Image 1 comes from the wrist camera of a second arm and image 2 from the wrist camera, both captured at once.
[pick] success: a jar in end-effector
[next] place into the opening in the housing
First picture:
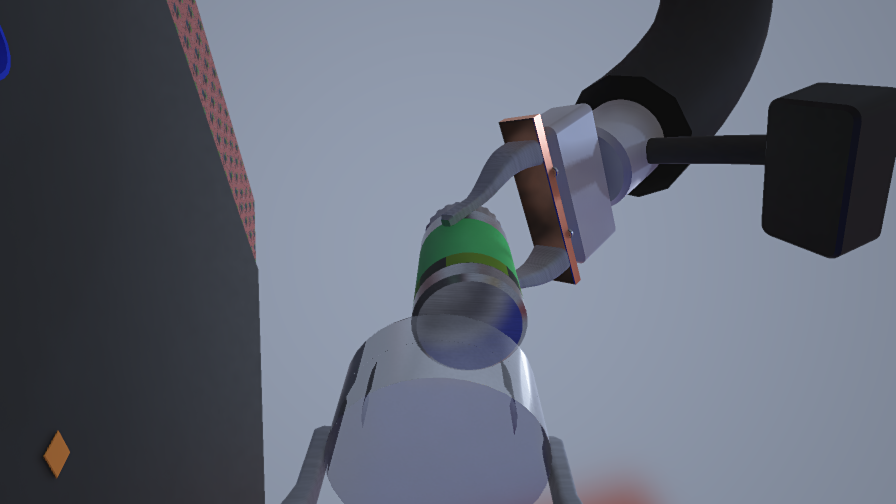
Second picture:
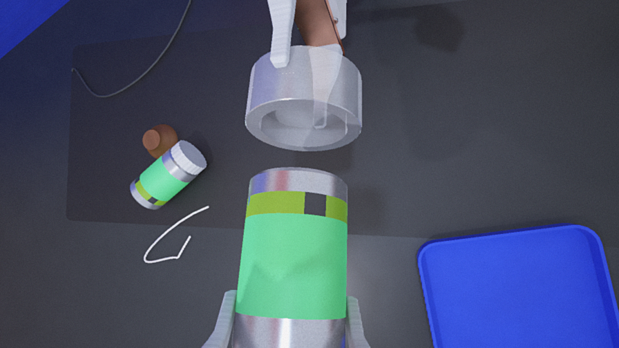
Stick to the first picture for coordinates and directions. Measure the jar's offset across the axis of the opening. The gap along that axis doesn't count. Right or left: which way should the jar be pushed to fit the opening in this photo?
It should be pushed to the left.
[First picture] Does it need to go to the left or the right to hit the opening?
left
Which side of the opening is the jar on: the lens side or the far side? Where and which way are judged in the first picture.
the lens side
